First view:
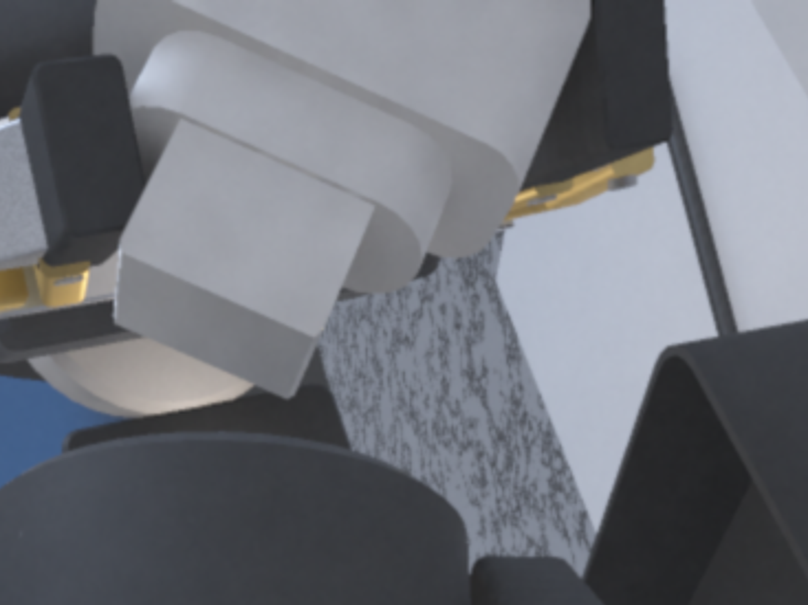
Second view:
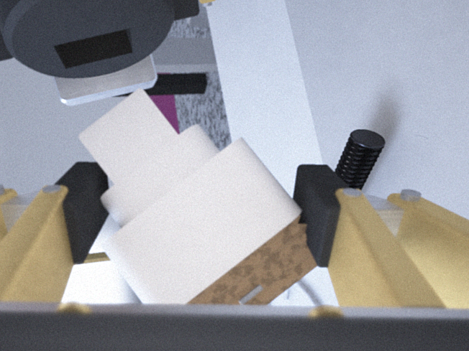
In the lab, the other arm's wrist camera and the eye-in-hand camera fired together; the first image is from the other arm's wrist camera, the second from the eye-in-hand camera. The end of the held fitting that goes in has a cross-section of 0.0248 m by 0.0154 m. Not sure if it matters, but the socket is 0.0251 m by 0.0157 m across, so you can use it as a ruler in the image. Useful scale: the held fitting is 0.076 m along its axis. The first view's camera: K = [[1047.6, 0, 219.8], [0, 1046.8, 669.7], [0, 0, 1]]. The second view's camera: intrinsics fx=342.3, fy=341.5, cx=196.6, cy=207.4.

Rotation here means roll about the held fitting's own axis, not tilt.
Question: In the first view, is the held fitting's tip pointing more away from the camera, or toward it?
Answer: toward

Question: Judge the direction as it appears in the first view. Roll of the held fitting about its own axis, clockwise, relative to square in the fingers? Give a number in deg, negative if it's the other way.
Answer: -1.1

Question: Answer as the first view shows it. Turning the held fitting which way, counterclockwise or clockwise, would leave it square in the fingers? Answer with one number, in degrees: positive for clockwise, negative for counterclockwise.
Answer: 1.1
